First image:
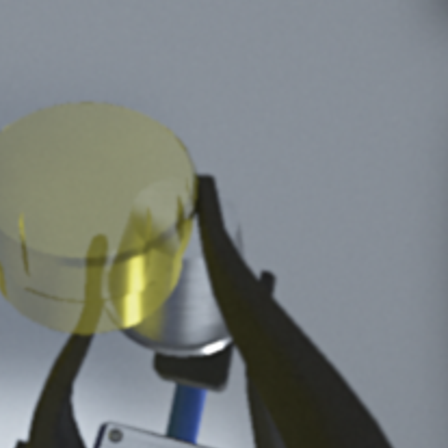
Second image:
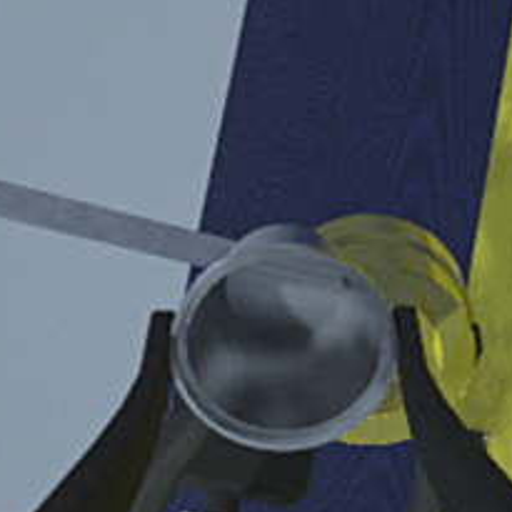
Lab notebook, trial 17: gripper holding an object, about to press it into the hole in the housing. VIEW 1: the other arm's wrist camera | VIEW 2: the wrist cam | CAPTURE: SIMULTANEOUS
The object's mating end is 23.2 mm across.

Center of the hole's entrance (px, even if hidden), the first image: (86, 253)
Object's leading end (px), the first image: (184, 216)
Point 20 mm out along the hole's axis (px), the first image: (87, 310)
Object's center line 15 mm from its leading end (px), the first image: (180, 259)
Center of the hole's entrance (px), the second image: (375, 359)
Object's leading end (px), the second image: (284, 283)
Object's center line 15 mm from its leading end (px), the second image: (284, 320)
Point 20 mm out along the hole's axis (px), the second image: (384, 415)
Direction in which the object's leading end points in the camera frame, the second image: [-0.04, -0.41, 0.91]
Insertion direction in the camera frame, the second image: [-0.04, -0.41, 0.91]
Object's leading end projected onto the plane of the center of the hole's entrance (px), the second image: (284, 278)
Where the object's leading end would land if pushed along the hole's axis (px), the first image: (185, 209)

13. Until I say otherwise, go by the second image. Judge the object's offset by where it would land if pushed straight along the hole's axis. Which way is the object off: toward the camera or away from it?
Toward the camera, 19 mm.

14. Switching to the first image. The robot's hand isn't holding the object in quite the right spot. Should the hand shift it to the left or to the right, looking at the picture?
It should shift it to the left.

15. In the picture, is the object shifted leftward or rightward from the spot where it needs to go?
It's shifted rightward.
